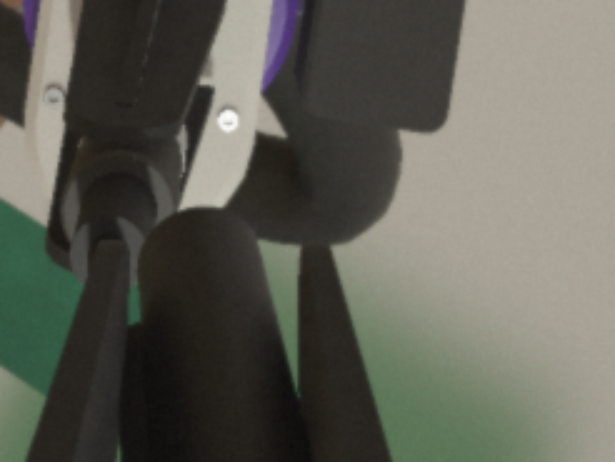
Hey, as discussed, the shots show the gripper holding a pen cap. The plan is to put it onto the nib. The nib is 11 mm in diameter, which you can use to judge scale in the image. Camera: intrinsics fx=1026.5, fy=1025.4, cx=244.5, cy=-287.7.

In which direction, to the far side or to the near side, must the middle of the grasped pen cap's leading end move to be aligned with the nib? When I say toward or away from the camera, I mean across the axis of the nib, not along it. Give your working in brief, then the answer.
Leading end at [198, 261], nib at [100, 289]
Gap along the axis ≈ 12.2 mm
Pushed straight on, it lands at [201, 211]
Its miss has a component of 91.0 px to the near side
Scale that way ≈ 8.44 px/mm
Offset = 91.0 / 8.44 = 10.8 mm
=> far side
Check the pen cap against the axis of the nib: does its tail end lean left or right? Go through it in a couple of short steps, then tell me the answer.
Leading end at [198, 261]
20 mm back along its center line: [222, 405]
If it were straight, that would be at [192, 373]
The difference has a component of 33.9 px right
At about 11.14 px/mm, that's 33.9 / 11.14 = 3.0 mm
Its tail end leans asin(3.0 / 20) = 9° that way, so its leading end points left
=> right
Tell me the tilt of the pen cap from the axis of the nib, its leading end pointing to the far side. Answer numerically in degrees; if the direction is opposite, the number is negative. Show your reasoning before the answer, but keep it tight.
Leading end at [198, 261]
20 mm back along its center line: [222, 405]
If it were straight, that would be at [192, 373]
The difference has a component of 30.0 px to the far side
At about 11.4 px/mm, that's 30.0 / 11.4 = 2.6 mm
Its tail end leans asin(2.6 / 20) = 7° that way, so its leading end points to the near side
=> -7
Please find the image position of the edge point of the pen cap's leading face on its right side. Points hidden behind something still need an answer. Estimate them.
[259, 264]
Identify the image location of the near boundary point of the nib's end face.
[102, 275]
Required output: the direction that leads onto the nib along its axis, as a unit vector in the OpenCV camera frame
[-0.02, 0.03, 1.00]
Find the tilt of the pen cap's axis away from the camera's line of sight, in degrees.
35°
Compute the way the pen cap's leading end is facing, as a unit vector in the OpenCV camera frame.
[-0.15, -0.12, 0.98]
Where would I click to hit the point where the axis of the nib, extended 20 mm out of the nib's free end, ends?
[76, 393]
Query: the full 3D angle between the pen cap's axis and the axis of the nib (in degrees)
12°
